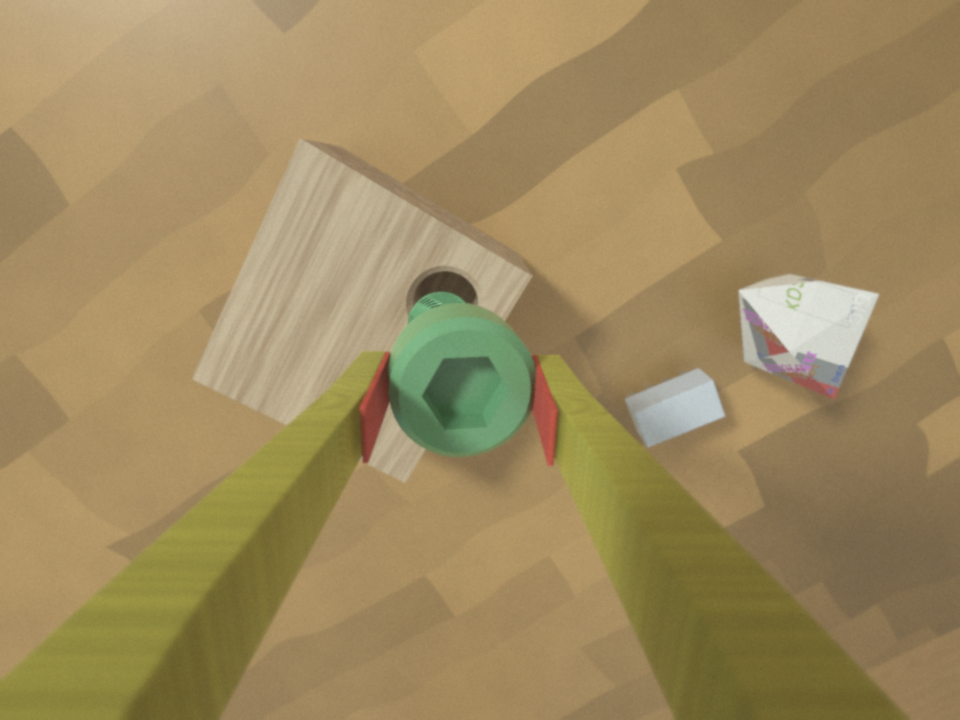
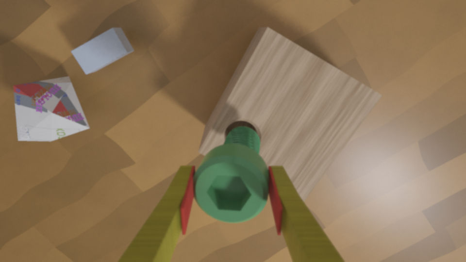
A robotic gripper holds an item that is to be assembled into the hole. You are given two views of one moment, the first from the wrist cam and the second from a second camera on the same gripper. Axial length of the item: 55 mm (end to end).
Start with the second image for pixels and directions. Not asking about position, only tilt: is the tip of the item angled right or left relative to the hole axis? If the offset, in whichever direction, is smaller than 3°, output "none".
right

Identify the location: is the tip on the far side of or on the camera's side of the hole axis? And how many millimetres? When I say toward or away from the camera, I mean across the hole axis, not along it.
camera's side, 2.4 mm

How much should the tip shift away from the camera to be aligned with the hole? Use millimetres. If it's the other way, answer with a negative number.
2.4
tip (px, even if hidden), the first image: (440, 323)
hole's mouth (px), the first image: (445, 305)
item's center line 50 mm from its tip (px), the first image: (462, 384)
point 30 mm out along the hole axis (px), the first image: (441, 330)
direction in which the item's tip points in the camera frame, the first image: [-0.16, -0.33, 0.93]
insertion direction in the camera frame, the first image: [-0.03, -0.33, 0.94]
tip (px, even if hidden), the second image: (243, 141)
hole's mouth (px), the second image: (241, 137)
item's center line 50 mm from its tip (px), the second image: (230, 186)
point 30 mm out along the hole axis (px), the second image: (242, 158)
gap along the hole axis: 13.3 mm
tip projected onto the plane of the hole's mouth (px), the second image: (242, 133)
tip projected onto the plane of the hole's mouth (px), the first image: (442, 312)
